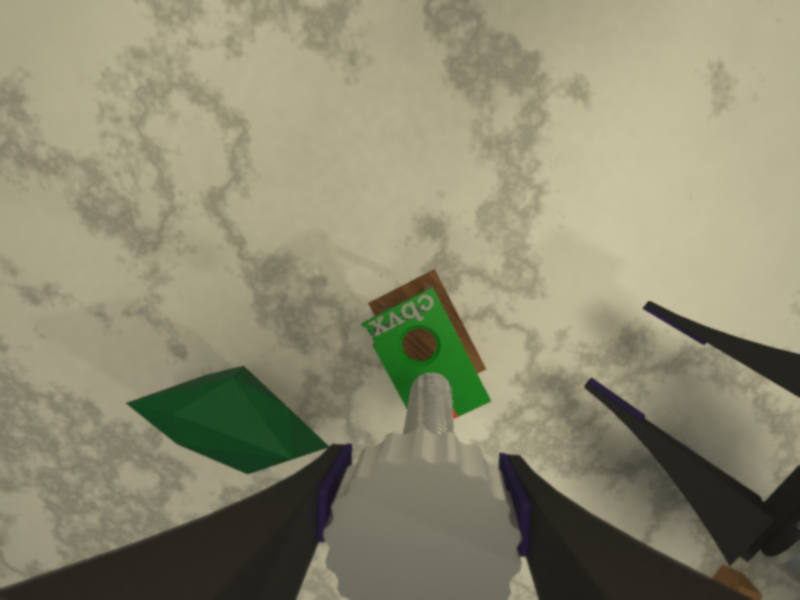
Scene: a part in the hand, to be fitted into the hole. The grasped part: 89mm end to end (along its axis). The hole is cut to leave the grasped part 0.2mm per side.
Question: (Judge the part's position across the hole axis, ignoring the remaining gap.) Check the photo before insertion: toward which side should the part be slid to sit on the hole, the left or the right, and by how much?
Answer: The left, 6 mm
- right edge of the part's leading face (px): [450, 392]
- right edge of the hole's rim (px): [436, 347]
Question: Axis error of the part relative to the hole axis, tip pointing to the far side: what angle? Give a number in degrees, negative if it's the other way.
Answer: 1
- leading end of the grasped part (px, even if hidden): [431, 391]
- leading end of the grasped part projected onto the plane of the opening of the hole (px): [431, 361]
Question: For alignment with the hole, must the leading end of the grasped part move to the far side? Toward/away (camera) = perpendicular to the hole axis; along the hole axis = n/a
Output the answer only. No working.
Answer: no
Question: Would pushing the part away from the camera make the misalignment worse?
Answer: Yes
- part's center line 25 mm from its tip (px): [429, 417]
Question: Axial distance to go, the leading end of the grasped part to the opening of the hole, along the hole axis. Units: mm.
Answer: Can't tell exactly from nearly end-on: about 33 to 56 mm. A side view would settle it.
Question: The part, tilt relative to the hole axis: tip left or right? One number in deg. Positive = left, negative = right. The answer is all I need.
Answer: -1
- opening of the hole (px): [419, 346]
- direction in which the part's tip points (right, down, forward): [0.08, -0.14, 0.99]
